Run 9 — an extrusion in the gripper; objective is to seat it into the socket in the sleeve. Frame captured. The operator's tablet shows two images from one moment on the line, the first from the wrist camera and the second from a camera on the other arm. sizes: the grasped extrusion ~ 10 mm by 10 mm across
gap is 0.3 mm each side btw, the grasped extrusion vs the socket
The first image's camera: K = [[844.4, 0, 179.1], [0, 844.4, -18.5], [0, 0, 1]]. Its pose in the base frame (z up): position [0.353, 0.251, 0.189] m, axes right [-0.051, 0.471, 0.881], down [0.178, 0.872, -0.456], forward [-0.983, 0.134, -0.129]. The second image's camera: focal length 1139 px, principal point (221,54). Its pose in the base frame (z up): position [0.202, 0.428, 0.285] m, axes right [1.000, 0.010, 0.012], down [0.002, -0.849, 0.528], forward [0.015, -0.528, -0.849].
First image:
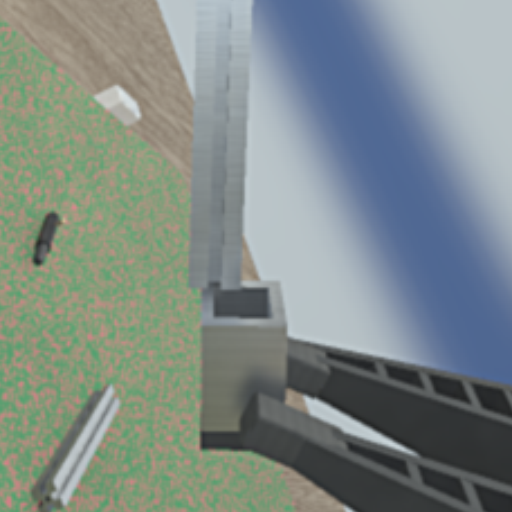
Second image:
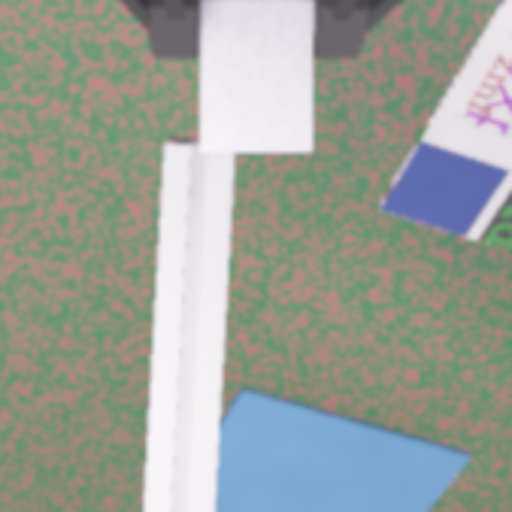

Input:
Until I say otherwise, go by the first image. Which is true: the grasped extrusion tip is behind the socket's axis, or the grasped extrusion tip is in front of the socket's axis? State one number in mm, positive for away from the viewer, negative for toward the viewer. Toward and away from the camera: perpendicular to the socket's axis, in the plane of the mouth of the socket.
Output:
7.8
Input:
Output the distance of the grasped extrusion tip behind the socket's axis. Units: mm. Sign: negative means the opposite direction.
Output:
7.8
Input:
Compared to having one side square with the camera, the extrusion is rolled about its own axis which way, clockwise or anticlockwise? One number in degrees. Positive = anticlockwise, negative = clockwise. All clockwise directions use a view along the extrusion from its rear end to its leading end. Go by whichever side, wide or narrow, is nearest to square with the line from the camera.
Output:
2
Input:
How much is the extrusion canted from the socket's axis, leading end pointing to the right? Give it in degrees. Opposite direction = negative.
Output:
-1
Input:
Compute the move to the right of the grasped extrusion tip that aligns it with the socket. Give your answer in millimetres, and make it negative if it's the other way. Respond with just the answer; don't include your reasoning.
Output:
5.4
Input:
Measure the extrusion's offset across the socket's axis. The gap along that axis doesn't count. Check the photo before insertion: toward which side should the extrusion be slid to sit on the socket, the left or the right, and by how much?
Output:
The right, 5.4 mm
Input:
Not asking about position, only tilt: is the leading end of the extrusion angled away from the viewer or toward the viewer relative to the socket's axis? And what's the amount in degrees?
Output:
Toward, 3°
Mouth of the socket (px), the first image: (242,302)
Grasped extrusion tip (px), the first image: (214,276)
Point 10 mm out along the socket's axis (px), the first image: (242,252)
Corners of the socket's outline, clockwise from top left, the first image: (213,286), (268,287), (273,318), (213,317)
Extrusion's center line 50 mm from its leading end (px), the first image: (222,24)
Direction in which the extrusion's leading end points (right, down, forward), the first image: [-0.03, 0.99, 0.13]
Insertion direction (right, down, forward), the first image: [0.00, 0.98, 0.18]
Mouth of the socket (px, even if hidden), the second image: (254,143)
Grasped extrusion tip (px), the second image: (200,142)
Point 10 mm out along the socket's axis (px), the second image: (254,212)
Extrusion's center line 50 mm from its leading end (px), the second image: (182,471)
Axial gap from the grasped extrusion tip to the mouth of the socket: 0.6 mm
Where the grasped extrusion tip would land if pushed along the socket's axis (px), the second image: (200,138)
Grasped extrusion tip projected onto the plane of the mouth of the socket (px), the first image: (214,279)
